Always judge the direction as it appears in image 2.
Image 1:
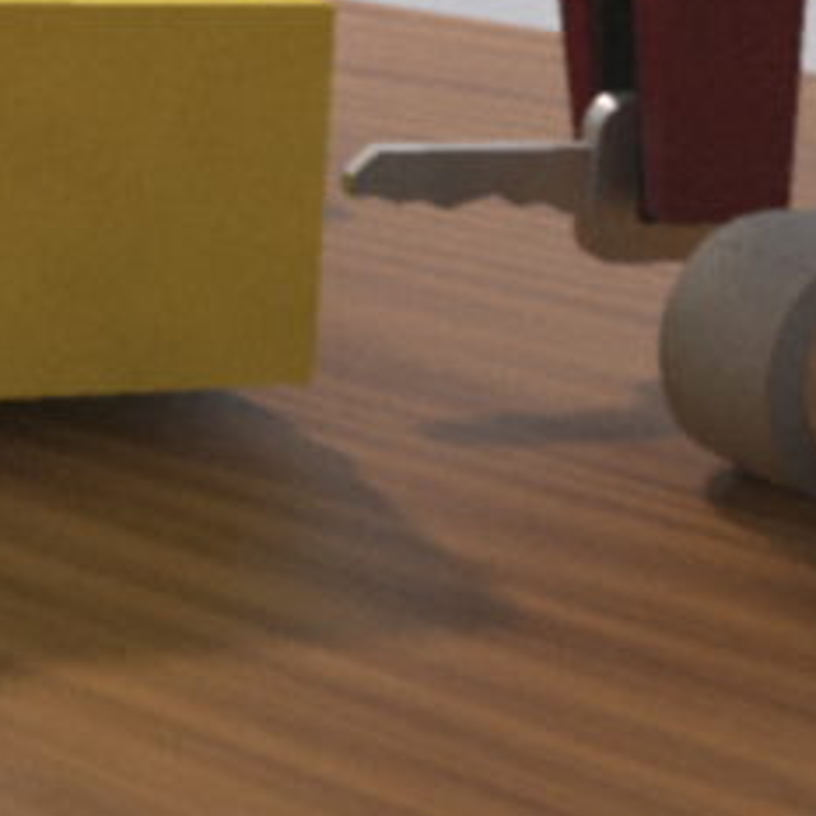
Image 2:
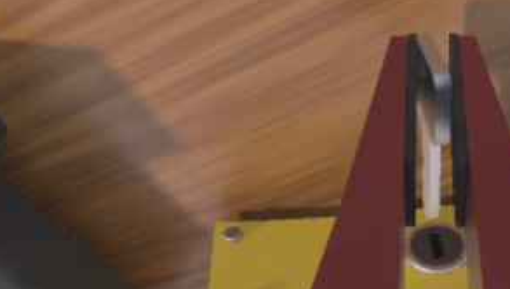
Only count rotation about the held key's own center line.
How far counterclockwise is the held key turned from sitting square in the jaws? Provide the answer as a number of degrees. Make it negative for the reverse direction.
15
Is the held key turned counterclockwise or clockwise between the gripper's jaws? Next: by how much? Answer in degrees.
15 degrees counterclockwise
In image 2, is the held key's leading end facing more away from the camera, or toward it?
away
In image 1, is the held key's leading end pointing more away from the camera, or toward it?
toward
